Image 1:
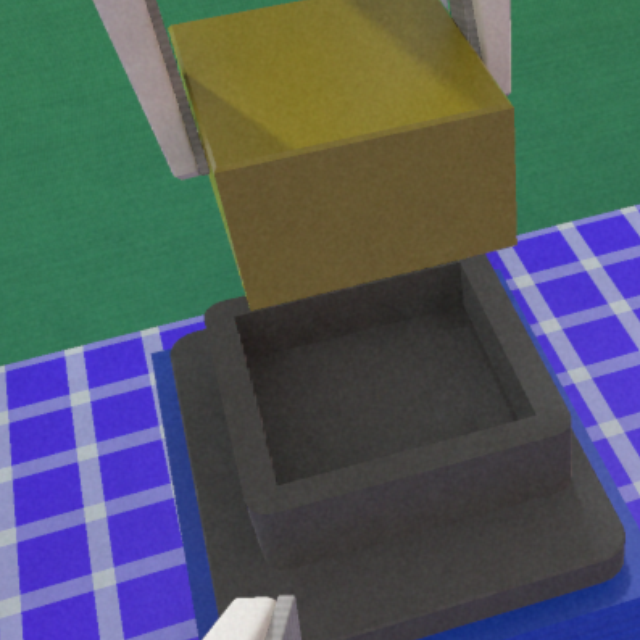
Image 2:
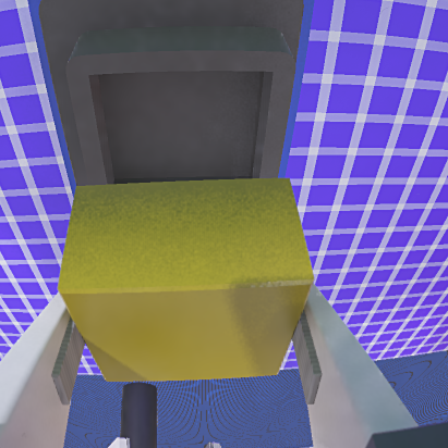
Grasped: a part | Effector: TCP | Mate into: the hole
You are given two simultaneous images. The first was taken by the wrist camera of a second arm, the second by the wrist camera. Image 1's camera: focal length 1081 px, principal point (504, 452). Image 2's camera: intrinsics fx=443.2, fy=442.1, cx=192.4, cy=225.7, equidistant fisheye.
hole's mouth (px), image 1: (377, 363)
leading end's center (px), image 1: (353, 203)
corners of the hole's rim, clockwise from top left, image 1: (233, 316), (459, 262), (536, 415), (277, 485)
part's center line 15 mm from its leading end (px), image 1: (341, 131)
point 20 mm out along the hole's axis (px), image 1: (364, 290)
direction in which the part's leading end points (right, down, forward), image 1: [0.03, 0.66, 0.75]
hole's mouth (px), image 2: (182, 143)
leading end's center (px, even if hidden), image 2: (186, 245)
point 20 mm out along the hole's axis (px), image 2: (182, 186)
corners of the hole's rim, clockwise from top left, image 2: (88, 75), (273, 71), (256, 200), (110, 203)
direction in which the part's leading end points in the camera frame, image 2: [-0.03, -0.76, 0.65]
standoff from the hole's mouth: 41.2 mm
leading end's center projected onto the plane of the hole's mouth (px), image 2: (184, 146)
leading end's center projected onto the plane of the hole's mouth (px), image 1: (381, 365)
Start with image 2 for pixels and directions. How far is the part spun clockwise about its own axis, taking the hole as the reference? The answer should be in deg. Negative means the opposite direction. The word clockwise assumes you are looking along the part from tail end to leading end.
-1
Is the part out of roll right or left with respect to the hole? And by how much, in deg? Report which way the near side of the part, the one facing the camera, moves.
1° left
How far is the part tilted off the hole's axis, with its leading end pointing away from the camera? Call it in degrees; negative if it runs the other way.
-1
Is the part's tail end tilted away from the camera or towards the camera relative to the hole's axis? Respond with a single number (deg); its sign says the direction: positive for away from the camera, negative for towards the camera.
+1
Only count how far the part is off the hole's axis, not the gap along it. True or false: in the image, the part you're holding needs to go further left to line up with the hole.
True
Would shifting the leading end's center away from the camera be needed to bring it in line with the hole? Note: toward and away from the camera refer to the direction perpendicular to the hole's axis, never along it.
no
